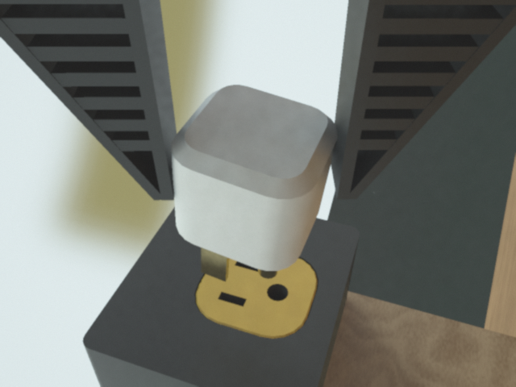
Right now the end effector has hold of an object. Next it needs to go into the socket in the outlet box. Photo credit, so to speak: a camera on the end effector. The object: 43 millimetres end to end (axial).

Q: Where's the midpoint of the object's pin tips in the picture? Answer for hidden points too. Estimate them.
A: (245, 262)

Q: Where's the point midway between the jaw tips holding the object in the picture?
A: (255, 179)

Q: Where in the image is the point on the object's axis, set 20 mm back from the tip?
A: (250, 208)

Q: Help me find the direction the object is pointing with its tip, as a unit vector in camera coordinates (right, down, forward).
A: [-0.09, 0.68, 0.73]

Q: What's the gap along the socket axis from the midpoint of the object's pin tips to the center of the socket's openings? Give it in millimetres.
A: 19 mm

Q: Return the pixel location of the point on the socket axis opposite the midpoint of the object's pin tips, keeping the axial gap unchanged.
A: (258, 238)

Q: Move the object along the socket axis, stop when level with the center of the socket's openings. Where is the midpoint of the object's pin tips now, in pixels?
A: (245, 310)

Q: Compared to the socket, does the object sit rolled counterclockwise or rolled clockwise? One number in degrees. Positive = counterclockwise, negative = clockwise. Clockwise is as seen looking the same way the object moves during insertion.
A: -2.5

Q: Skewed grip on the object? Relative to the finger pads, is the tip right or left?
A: left

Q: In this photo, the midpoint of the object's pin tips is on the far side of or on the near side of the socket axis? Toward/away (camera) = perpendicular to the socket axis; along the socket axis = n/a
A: near side

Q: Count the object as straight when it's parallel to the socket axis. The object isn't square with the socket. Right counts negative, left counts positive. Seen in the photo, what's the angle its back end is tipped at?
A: -3.8°

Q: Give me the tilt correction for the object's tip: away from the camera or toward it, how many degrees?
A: Toward the camera, 5.7°

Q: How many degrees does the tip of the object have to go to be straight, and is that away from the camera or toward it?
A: 5.7°, toward the camera
